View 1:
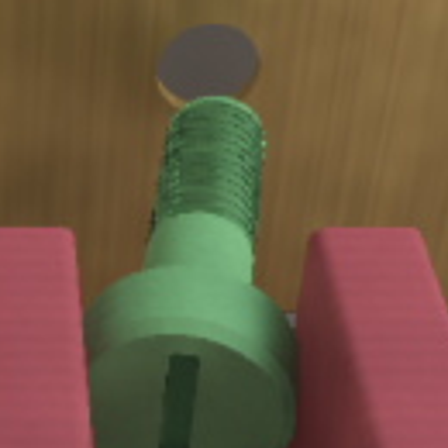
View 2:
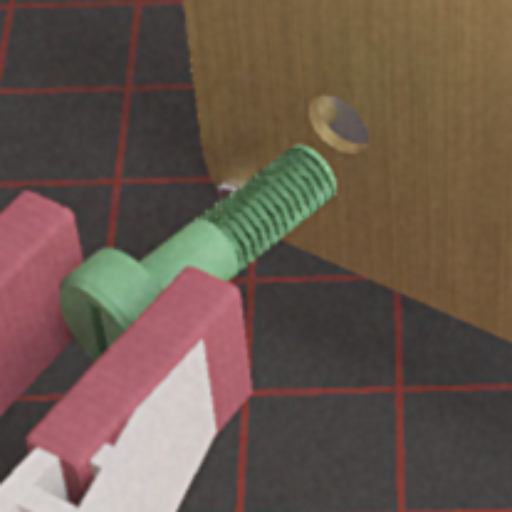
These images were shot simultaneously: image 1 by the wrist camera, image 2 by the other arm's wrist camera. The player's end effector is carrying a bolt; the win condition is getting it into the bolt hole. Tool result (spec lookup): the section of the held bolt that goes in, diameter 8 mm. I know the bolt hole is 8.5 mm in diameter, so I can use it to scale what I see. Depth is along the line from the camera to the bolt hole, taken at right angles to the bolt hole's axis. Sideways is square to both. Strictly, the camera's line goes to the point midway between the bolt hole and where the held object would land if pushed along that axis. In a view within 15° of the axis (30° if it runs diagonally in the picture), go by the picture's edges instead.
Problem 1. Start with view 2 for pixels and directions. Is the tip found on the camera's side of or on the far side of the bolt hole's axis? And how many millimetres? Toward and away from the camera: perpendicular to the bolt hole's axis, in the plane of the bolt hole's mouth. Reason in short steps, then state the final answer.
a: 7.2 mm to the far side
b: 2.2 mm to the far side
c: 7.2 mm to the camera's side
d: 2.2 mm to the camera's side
View 2: tip at (313, 171), bolt hole at (338, 124)
View 1: tip at (215, 136), bolt hole at (208, 69)
Let g be the gap along the axis, d the offset away from view 2's camera, and s the offset to the right in view 2
s ≈ 1.6 mm
In view 2 it looks 6.0 mm out along the axis: 0.8 g + 0.6 d = 6.0
In view 1 it looks -0.6 mm across the axis (right is positive): -0.75 d + 0.67 s = -0.6
Solving: g = 5.8 mm, d = 2.2 mm
Final answer: b
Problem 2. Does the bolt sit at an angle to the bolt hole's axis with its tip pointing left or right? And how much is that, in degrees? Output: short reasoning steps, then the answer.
Tip at (313, 171)
30 mm back along its center line: (127, 315)
If it were straight, that would be at (163, 334)
The difference has a component of 40.4 px left
At about 9.05 px/mm, that's 40.4 / 9.05 = 4.5 mm
Its rear end leans asin(4.5 / 30) = 9° that way, so its tip points right
Final answer: Right, 9°
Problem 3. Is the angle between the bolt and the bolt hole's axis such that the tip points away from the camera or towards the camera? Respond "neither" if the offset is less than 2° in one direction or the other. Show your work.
If it were straight, the bolt would be seen about 55° from end-on
It's seen about 61° from end-on
Its rear end leans 61 - 55 = 6° away from the camera, so its tip points towards the camera
Final answer: Towards
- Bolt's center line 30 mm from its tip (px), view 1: (183, 376)
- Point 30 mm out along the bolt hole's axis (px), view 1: (257, 290)
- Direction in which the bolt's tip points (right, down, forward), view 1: [0.18, -0.64, 0.74]
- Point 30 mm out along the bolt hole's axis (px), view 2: (190, 284)
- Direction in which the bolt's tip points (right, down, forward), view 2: [0.68, -0.57, 0.46]
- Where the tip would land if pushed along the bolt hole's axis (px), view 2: (340, 142)
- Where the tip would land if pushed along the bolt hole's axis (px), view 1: (207, 99)
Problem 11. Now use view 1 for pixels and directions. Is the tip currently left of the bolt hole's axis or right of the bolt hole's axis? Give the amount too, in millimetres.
Left, 0.6 mm
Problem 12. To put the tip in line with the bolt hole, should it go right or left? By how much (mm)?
Right, 0.6 mm
